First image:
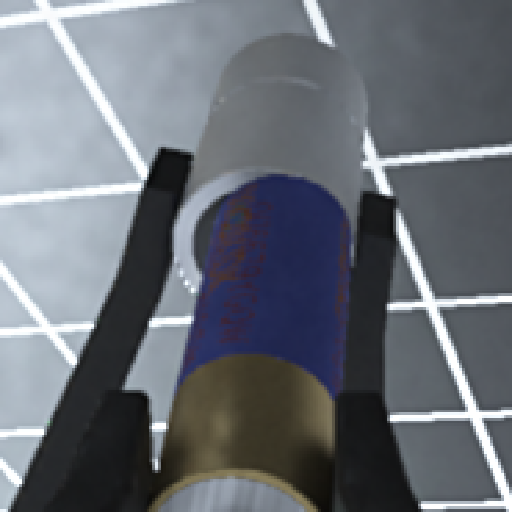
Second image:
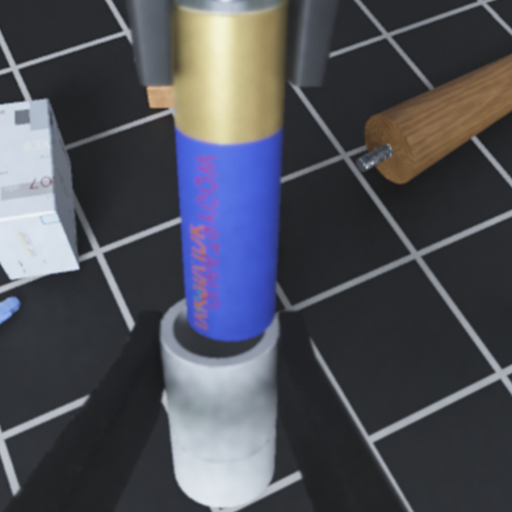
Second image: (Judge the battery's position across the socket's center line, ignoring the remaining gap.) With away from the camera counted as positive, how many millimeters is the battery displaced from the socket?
4 mm
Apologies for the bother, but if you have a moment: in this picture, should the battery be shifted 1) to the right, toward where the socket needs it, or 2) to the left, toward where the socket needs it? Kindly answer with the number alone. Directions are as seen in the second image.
2
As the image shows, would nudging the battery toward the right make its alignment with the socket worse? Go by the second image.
Yes
